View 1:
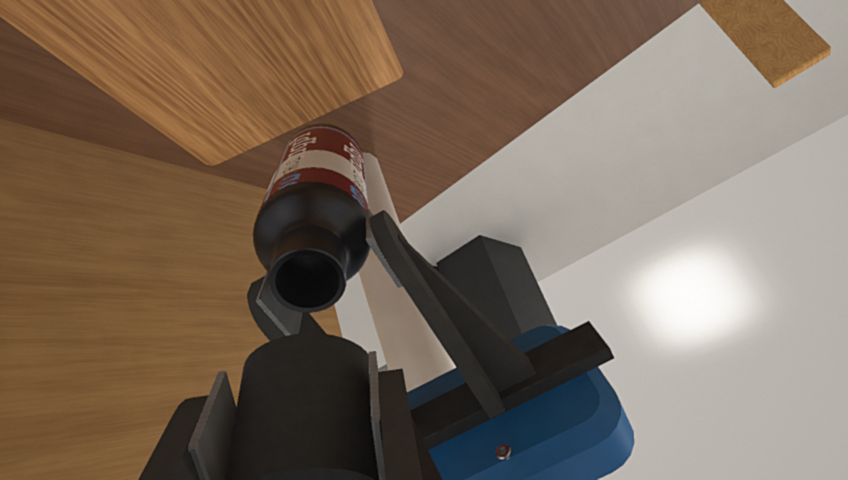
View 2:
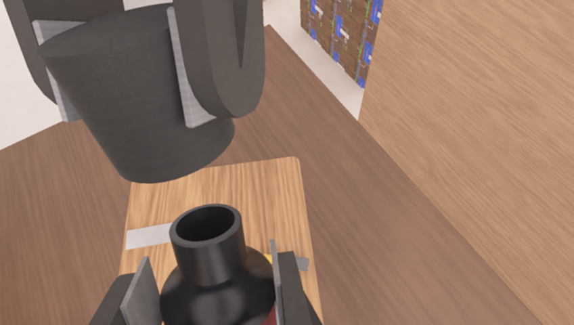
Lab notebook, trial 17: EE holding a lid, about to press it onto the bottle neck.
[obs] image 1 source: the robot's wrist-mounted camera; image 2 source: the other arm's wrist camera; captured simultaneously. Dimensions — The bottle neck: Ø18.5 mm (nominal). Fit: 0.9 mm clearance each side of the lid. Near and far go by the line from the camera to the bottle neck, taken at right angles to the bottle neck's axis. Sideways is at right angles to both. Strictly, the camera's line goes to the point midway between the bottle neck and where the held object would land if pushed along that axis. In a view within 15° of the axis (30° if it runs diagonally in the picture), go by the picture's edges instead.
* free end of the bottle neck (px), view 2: (205, 222)
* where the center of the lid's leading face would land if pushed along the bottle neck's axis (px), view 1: (316, 299)
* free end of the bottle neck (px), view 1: (307, 282)
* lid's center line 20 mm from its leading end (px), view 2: (132, 49)
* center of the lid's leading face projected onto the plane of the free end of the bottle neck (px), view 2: (198, 236)
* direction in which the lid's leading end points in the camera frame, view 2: [0.16, 0.76, 0.63]
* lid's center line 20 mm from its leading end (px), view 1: (304, 474)
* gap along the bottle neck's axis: 24.4 mm

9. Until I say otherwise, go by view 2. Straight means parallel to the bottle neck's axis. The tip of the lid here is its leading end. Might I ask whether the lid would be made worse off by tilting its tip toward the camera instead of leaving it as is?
No

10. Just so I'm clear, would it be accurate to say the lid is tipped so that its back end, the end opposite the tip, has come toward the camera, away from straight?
Yes
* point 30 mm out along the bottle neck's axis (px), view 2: (181, 109)

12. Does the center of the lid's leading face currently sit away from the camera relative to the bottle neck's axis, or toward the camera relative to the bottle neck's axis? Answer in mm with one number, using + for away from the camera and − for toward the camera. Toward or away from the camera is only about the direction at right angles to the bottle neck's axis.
-4.9

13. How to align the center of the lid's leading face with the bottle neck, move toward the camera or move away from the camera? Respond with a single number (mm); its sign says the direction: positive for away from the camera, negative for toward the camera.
+4.9
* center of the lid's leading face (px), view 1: (309, 369)
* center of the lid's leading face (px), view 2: (177, 142)

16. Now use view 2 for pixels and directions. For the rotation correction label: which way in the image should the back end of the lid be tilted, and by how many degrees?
Right, 10°

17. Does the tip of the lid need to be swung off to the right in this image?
No.
